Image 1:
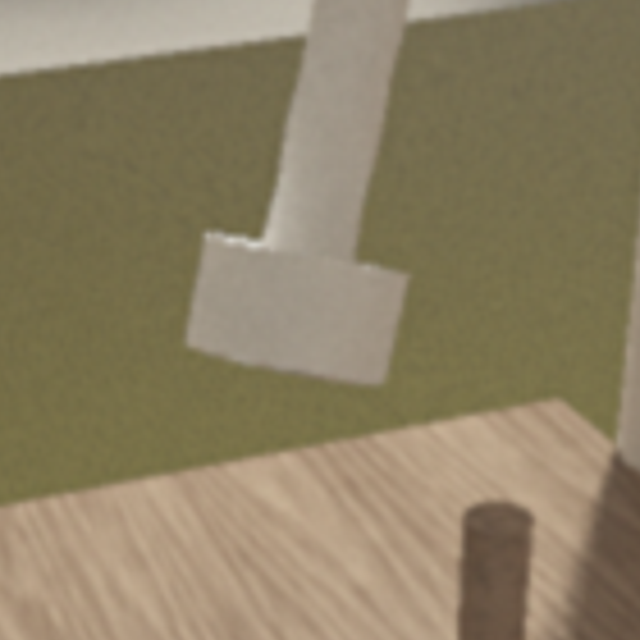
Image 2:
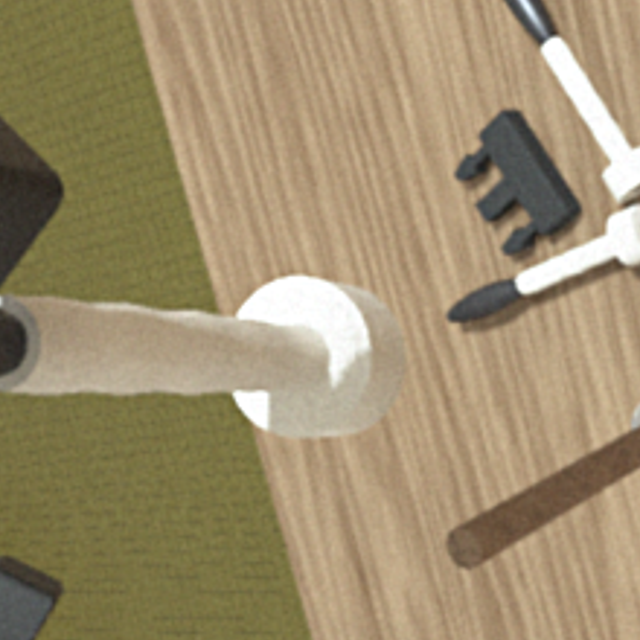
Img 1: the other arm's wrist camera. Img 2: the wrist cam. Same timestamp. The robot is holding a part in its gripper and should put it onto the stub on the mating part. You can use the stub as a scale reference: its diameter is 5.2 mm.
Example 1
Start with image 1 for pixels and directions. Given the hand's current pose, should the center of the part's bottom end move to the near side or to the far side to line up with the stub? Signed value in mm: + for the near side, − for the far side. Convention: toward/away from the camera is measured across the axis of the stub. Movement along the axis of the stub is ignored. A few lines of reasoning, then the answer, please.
Image 1: leading end at (284, 363), stub at (498, 517)
Image 2: leading end at (338, 359), stub at (463, 548)
Let g be the gap along the axis, d the offset away from image 1's camera, and s the offset to the right in image 1
s ≈ -16.8 mm
In image 1 it looks 12.2 mm out along the axis: 0.87 g + 0.49 d + 0.04 s = 12.2
In image 2 it looks 1.7 mm out along the axis: 0.71 g - 0.49 d - 0.51 s = 1.7
Solving: g = 3.8 mm, d = 19.5 mm
=> 19.5

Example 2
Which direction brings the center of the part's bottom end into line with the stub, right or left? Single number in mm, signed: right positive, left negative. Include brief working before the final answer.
Leading end at (284, 363), stub at (498, 517)
Gap along the axis ≈ 3.8 mm
Pushed straight on, it lands at (285, 404)
Its miss has a component of 212.8 px left
Scale that way ≈ 12.67 px/mm
Offset = 212.8 / 12.67 = 16.8 mm
=> 16.8

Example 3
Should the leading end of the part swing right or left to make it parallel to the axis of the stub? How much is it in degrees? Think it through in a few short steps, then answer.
Leading end at (284, 363)
20 mm back along its center line: (336, 119)
If it were straight, that would be at (278, 123)
The difference has a component of 53.7 px right
At about 12.66 px/mm, that's 53.7 / 12.66 = 4.2 mm
Its tail end leans asin(4.2 / 20) = 12° that way, so its leading end points left
=> Right, 12°

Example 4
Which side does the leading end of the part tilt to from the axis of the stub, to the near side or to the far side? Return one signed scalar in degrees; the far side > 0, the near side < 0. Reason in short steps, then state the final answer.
If it were straight, the part would be seen about 66° from end-on
It's seen about 85° from end-on
Its tail end leans 85 - 66 = 19° to the far side, so its leading end points to the near side
=> -19
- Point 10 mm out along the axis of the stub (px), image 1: (505, 393)
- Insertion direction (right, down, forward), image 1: [0.06, 0.84, 0.54]
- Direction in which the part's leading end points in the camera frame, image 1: [-0.19, 0.95, 0.24]
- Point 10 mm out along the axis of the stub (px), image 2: (406, 581)
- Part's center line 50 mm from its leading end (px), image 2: (30, 344)
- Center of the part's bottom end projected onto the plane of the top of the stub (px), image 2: (361, 351)

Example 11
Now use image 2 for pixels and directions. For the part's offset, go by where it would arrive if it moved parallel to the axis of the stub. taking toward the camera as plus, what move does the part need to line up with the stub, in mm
+1.6 mm

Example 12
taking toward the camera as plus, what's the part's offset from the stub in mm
-1.6 mm
